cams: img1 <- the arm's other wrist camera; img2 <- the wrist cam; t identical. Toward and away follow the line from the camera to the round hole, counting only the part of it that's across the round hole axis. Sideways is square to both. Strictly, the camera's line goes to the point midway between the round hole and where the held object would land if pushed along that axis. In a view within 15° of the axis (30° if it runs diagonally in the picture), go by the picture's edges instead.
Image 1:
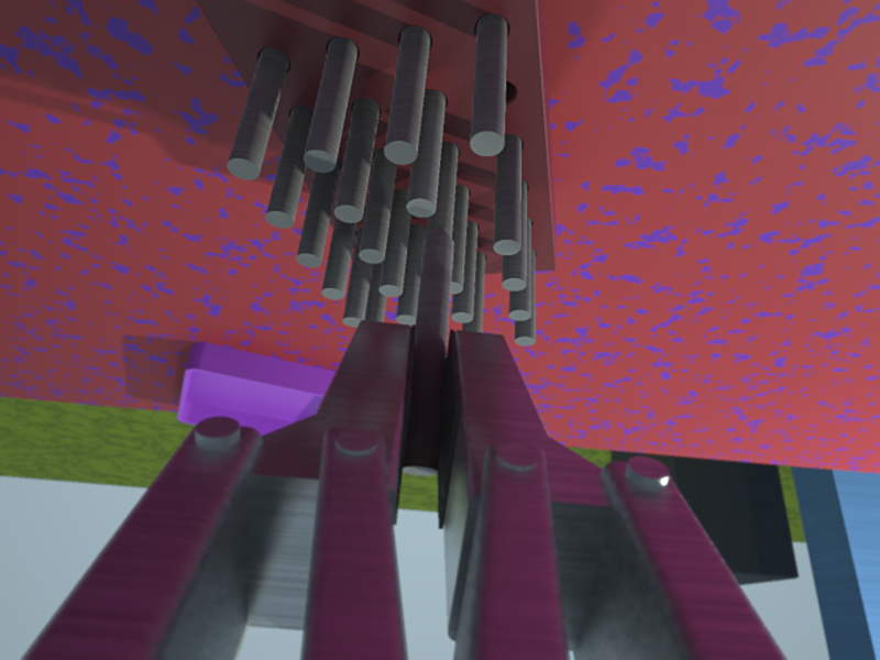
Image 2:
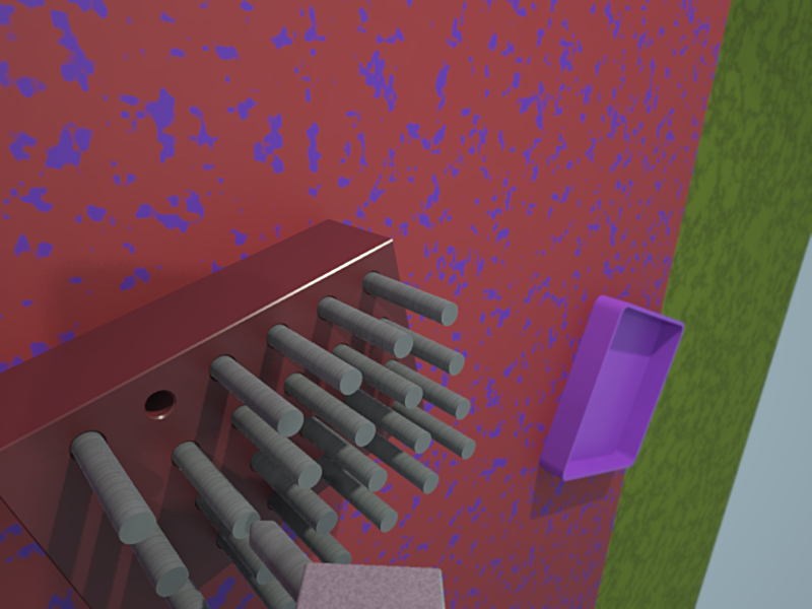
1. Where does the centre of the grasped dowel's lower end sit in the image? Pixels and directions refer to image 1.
(440, 228)
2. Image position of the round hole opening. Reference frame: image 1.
(501, 93)
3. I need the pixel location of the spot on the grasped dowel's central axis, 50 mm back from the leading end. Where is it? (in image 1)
(420, 460)
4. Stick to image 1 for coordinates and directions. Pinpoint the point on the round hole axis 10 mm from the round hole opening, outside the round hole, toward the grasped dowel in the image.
(500, 124)
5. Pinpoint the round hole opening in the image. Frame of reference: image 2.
(160, 404)
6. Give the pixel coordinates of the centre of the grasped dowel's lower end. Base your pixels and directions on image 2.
(254, 524)
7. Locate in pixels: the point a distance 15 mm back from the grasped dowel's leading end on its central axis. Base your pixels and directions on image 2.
(293, 569)
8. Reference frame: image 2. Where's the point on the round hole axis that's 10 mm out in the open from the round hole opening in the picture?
(176, 422)
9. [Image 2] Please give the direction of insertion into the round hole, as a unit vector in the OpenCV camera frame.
[-0.68, -0.29, 0.68]
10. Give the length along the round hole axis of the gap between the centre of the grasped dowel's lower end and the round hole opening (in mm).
38 mm
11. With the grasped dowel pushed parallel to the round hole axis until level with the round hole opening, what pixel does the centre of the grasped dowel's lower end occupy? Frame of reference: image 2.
(181, 440)
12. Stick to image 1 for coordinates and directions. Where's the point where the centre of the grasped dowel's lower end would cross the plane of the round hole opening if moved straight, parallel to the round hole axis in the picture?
(450, 101)
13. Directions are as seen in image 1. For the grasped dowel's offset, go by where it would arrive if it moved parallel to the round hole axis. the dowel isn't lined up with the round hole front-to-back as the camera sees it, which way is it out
back, away from the camera
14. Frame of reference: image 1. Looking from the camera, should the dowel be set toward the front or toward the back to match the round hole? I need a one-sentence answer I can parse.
It should be set toward the front.
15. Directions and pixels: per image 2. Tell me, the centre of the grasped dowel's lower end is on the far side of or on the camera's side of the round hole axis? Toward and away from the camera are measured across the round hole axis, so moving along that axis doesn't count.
Far side
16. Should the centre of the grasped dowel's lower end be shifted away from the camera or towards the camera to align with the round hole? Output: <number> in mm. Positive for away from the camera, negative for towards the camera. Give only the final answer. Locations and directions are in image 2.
-12
